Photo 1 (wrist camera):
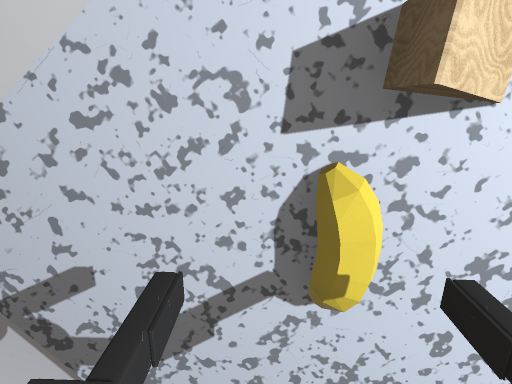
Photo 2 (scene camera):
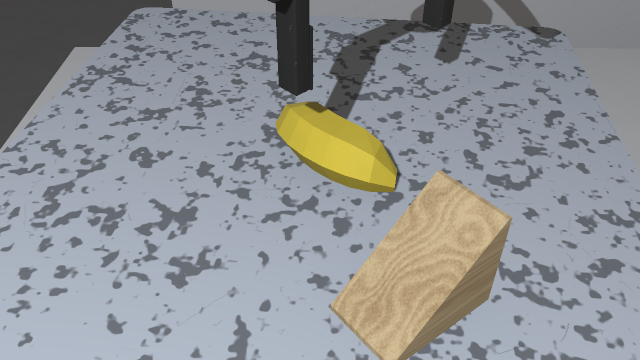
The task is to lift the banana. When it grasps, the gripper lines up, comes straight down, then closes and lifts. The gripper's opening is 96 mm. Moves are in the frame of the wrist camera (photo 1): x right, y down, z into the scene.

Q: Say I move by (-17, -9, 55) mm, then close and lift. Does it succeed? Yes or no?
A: No
